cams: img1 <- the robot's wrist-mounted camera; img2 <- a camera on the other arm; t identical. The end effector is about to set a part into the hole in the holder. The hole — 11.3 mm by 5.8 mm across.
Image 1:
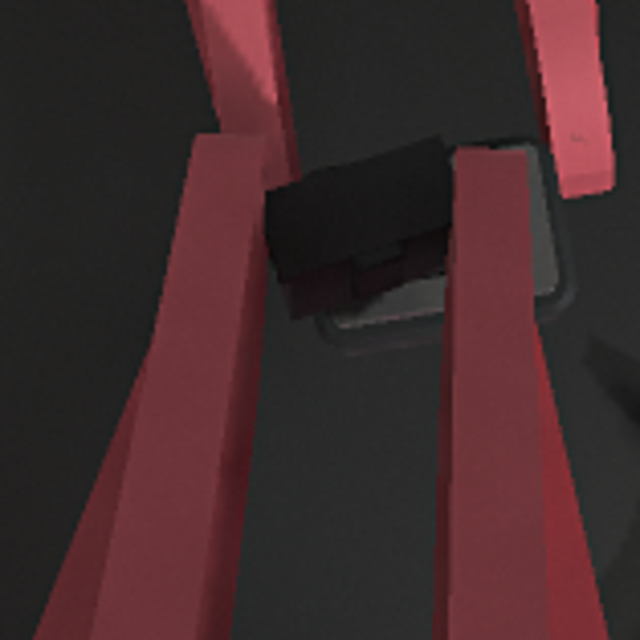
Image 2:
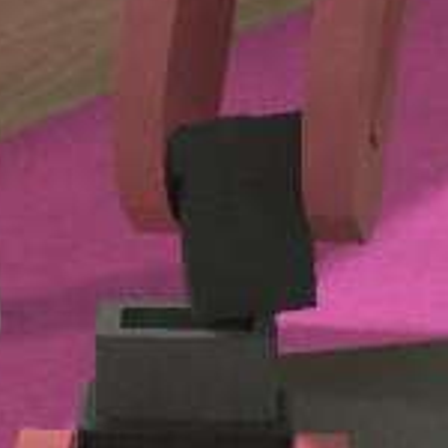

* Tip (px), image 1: (355, 262)
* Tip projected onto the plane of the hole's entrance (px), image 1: (355, 263)
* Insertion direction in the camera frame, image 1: [-0.03, 0.13, 0.99]
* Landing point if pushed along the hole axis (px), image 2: (251, 316)
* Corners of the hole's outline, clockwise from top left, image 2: (122, 307), (252, 309), (253, 331), (119, 328)

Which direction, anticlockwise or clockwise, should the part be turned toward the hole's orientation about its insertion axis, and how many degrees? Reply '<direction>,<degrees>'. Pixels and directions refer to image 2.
clockwise,10

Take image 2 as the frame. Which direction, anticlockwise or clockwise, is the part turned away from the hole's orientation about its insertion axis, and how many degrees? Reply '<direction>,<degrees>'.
anticlockwise,10
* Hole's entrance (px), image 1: (434, 233)
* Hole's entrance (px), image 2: (187, 318)

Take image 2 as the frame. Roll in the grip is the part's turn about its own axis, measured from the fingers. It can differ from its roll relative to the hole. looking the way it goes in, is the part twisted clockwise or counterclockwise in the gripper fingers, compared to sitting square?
counterclockwise

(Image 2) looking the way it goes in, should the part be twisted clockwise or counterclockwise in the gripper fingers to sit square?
clockwise

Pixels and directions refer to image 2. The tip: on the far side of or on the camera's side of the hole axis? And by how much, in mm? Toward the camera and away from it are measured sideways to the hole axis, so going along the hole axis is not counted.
1.1 mm to the far side

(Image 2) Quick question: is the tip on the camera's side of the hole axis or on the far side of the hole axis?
Far side
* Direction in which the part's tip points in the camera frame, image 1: [-0.09, 0.28, 0.95]
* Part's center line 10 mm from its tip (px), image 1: (359, 228)

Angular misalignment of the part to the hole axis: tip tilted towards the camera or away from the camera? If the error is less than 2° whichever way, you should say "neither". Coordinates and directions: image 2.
Away
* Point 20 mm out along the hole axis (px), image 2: (190, 85)
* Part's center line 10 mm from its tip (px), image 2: (243, 197)

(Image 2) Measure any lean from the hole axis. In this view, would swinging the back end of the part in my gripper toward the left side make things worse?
Yes

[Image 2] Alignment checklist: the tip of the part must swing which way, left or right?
left
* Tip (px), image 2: (251, 305)
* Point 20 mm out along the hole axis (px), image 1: (431, 209)
